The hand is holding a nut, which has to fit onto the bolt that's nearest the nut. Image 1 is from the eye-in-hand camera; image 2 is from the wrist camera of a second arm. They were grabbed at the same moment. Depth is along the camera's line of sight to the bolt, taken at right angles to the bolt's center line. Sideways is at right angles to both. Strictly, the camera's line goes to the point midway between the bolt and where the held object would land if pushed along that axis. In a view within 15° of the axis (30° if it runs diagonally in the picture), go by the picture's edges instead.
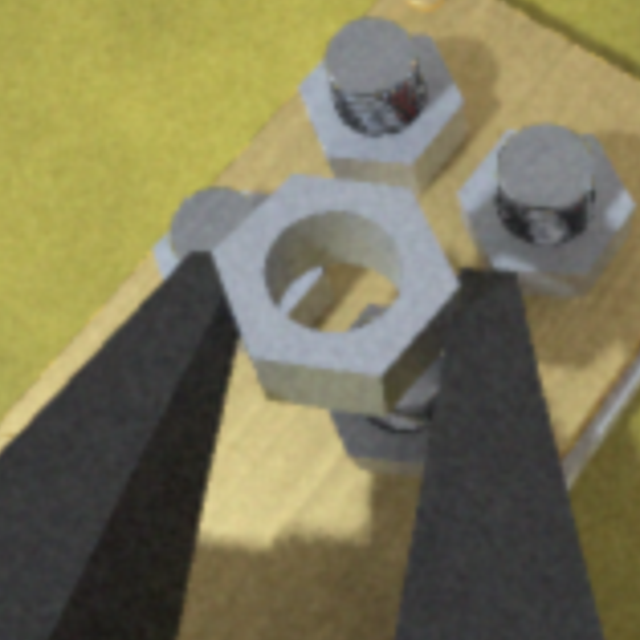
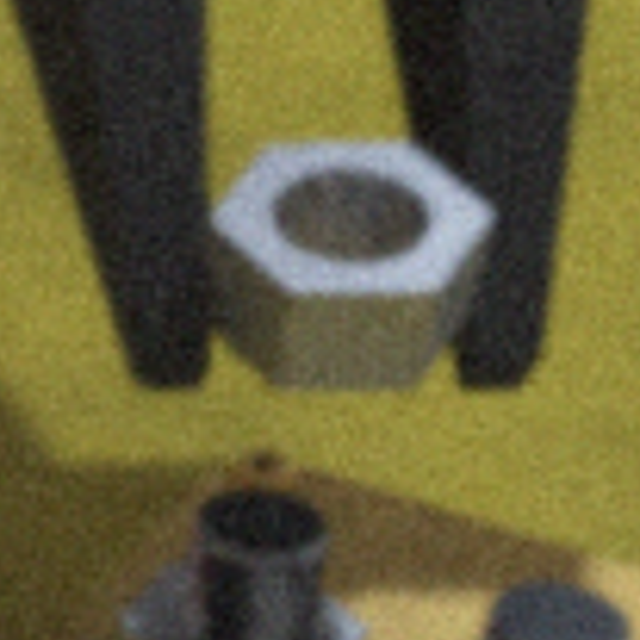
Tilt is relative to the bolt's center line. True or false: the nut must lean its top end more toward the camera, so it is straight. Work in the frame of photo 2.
False

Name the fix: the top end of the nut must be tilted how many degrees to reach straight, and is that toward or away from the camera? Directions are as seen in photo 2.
10 degrees away from the camera

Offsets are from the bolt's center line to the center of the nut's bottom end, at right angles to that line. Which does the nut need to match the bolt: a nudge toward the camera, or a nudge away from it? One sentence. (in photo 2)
It needs a nudge toward the camera.

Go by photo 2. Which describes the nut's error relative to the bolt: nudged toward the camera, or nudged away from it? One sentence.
It's nudged away from the camera.

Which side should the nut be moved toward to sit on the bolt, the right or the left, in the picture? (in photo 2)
left

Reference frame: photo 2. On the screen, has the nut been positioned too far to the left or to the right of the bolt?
It has been positioned too far to the right.
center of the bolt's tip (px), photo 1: (393, 360)
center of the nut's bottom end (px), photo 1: (342, 319)
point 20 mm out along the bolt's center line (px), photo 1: (369, 307)
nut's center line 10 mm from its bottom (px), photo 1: (333, 271)
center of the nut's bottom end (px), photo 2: (331, 317)
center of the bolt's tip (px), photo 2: (263, 521)
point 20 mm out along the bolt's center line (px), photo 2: (304, 316)
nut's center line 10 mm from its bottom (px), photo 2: (350, 217)
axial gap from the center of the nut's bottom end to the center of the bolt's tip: 19.2 mm
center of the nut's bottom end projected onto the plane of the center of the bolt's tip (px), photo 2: (291, 513)
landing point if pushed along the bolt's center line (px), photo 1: (369, 369)

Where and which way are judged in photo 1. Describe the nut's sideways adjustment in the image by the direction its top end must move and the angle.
Left, 8°

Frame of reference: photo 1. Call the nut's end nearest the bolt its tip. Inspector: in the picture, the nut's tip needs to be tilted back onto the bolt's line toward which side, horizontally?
Right
